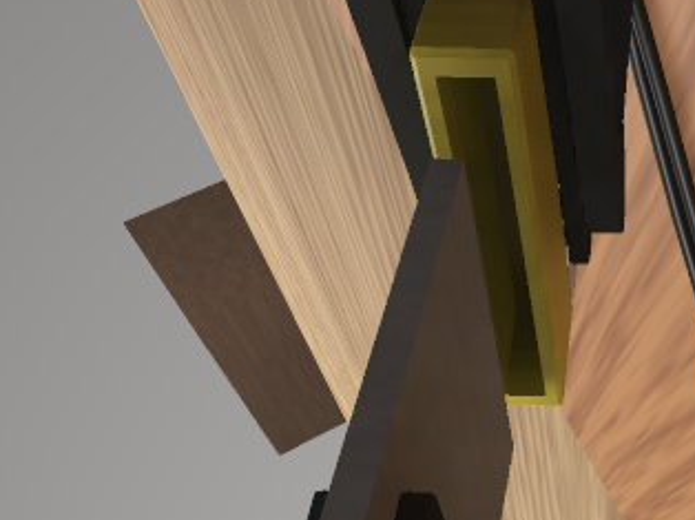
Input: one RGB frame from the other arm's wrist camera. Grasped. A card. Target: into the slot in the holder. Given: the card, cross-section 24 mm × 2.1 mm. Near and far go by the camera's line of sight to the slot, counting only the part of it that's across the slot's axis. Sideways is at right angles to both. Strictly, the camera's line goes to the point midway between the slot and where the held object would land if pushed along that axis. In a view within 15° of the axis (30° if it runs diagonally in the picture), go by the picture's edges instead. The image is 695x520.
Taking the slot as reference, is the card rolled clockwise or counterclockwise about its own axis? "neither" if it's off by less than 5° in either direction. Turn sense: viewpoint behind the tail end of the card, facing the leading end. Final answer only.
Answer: neither

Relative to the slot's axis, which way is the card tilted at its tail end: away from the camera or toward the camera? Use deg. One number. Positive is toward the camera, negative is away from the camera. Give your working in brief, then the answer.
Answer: Leading end at [479, 324]
10 mm back along its center line: [459, 416]
If it were straight, that would be at [463, 416]
The difference has a component of 1.1 px away from the camera
At about 10.62 px/mm, that's 1.1 / 10.62 = 0.1 mm
Its tail end leans asin(0.1 / 10) = 1° that way, so its leading end points toward the camera
Answer: -1

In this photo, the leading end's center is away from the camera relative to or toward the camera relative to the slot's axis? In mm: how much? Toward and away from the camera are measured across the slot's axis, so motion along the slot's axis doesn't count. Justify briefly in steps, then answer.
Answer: Leading end at [479, 324], slot at [500, 263]
Gap along the axis ≈ 7.2 mm
Pushed straight in, it lands at [490, 267]
Its miss has a component of 6.3 px away from the camera
Scale that way ≈ 11.27 px/mm
Offset = 6.3 / 11.27 = 0.6 mm
Answer: away, 0.6 mm
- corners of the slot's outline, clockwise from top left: [434, 76], [495, 78], [546, 396], [503, 395]
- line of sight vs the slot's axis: 34°
